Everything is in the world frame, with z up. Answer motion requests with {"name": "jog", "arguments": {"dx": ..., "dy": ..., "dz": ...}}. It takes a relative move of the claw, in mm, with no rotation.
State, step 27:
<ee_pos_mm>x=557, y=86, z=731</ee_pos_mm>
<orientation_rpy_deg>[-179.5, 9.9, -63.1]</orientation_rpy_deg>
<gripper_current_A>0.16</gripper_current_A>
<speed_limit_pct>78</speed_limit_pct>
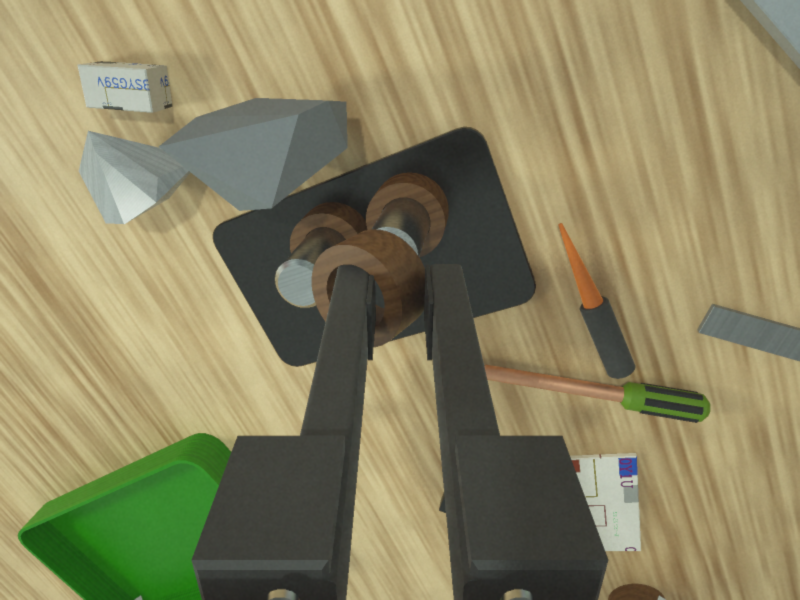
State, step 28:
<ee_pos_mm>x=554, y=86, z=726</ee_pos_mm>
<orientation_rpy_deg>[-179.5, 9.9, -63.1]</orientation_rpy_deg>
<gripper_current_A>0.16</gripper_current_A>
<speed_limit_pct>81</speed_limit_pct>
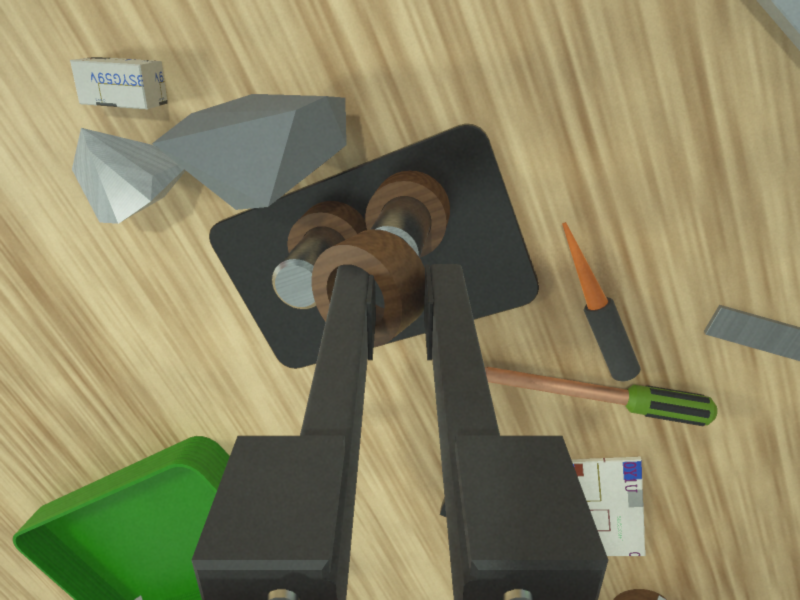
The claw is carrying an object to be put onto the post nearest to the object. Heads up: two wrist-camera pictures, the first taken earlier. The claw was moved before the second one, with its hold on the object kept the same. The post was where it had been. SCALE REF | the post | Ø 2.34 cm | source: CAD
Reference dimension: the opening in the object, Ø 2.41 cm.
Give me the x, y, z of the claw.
x=554, y=86, z=726
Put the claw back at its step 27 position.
{"name": "jog", "arguments": {"dx": 3, "dy": 0, "dz": 5}}
